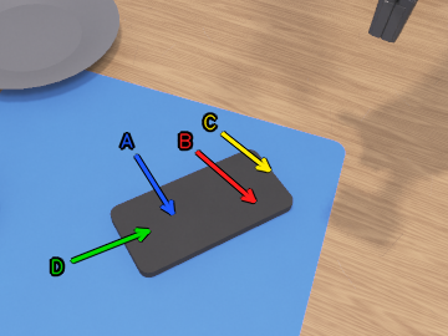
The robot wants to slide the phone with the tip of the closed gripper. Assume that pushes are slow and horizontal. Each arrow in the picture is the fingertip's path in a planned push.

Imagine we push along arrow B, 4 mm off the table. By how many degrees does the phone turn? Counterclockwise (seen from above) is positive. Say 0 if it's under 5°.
-37
